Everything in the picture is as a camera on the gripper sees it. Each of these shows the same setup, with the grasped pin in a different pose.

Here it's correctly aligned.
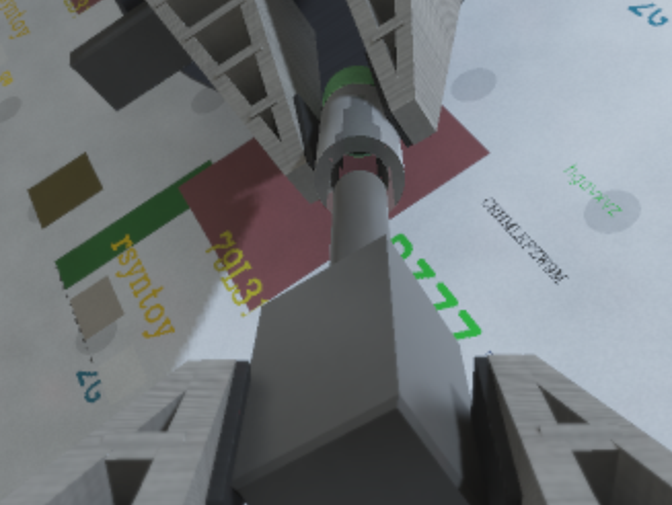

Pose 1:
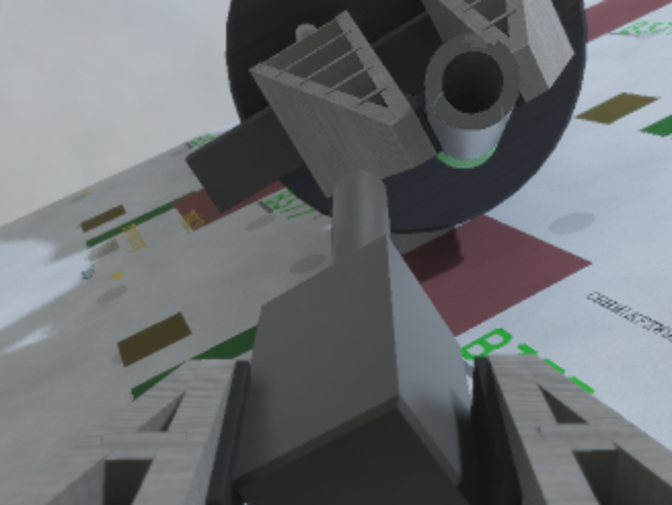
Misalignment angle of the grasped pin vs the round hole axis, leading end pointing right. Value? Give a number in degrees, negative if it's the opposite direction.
-5
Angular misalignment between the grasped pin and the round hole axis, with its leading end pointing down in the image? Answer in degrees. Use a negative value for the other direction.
-26
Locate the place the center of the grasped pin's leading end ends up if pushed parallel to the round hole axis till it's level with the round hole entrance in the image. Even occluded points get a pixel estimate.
(361, 197)
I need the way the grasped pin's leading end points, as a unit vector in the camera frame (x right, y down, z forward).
[-0.03, -0.51, 0.86]

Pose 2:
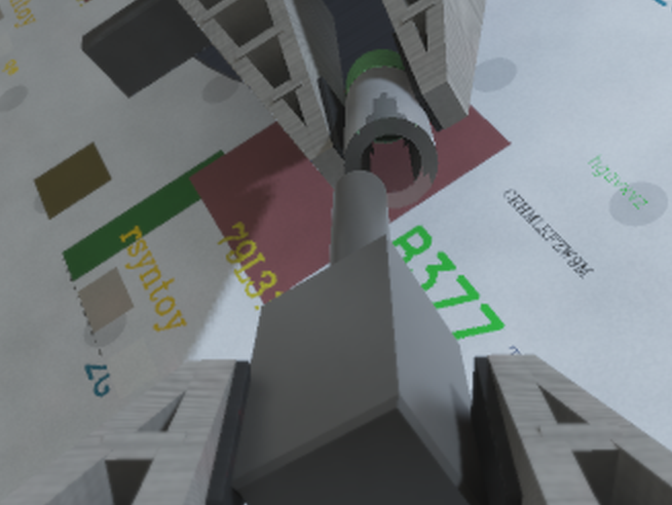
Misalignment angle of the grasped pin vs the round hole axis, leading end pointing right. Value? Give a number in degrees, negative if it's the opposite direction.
0
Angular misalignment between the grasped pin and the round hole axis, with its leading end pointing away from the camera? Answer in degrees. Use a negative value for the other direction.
0
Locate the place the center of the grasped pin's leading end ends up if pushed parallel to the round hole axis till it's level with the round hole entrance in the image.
(359, 189)
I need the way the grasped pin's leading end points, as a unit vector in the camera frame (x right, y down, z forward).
[-0.03, -0.51, 0.86]

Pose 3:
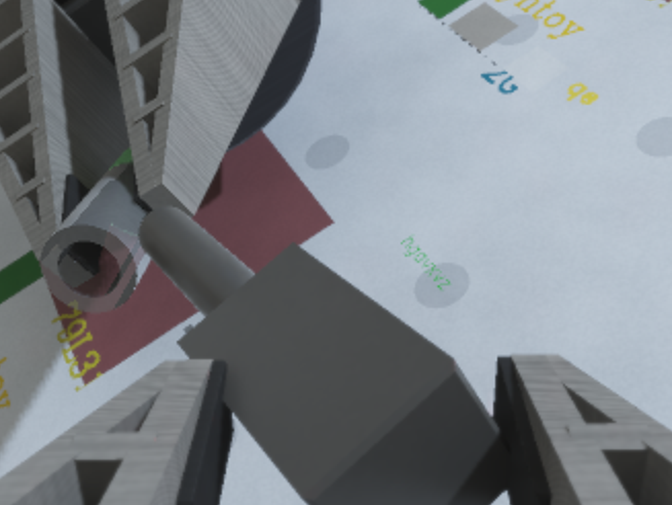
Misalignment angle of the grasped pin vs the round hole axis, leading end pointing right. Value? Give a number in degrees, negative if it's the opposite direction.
-28
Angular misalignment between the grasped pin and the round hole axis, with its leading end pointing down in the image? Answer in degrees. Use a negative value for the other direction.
1
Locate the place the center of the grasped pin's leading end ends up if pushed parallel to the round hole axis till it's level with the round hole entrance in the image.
(168, 228)
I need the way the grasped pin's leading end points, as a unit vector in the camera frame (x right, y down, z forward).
[-0.50, -0.40, 0.77]

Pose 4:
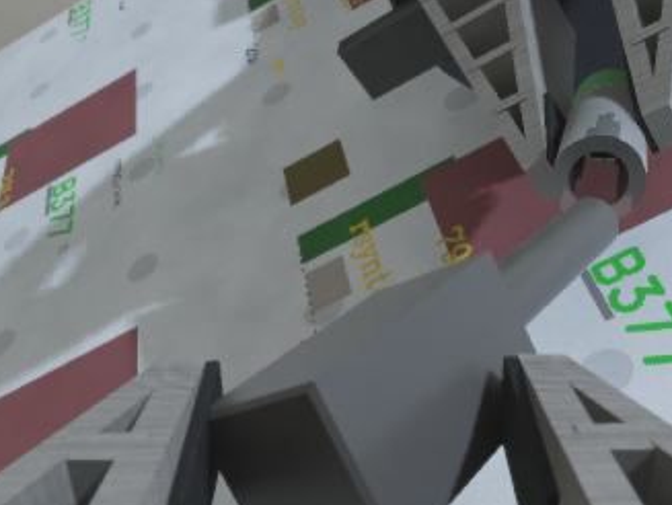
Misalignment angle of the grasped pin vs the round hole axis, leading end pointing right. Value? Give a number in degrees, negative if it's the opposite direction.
17
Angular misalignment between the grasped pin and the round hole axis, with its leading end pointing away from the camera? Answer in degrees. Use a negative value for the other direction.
0
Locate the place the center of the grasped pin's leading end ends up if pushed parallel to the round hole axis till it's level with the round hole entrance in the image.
(596, 192)
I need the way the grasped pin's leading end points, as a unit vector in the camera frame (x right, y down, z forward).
[0.54, -0.41, 0.74]

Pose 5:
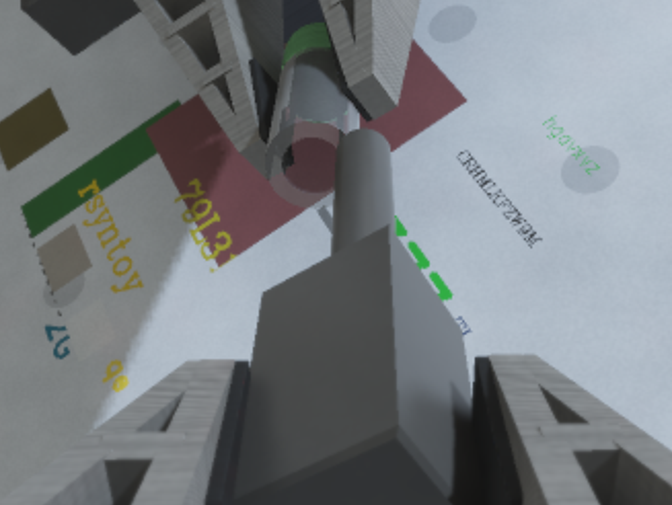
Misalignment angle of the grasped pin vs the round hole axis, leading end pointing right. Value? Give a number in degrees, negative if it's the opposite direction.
1
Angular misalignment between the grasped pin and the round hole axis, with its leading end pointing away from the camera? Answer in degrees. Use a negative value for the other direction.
0
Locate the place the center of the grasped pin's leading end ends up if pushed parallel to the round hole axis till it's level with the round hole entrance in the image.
(363, 148)
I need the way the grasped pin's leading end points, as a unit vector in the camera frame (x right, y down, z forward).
[-0.02, -0.61, 0.79]

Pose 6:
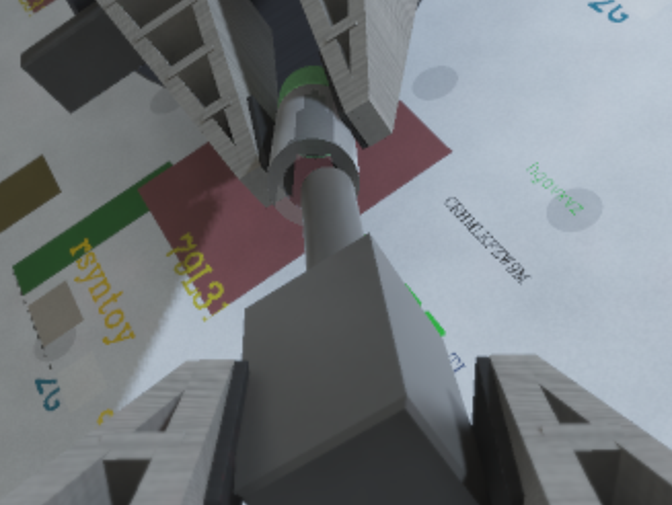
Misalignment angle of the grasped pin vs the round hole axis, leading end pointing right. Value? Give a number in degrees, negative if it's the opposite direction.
-3
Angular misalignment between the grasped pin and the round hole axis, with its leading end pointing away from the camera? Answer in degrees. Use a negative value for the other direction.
0
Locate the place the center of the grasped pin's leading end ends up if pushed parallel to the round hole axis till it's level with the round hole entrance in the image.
(327, 182)
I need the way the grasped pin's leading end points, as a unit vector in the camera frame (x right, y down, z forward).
[-0.11, -0.52, 0.85]

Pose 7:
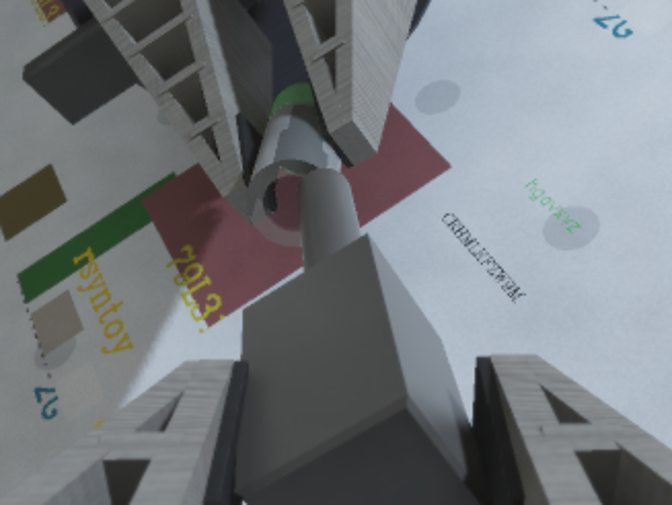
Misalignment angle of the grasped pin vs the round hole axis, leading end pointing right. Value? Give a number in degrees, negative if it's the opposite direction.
-5
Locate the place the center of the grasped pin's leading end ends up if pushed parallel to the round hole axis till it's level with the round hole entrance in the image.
(324, 187)
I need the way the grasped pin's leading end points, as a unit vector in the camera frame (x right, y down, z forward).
[-0.11, -0.52, 0.85]
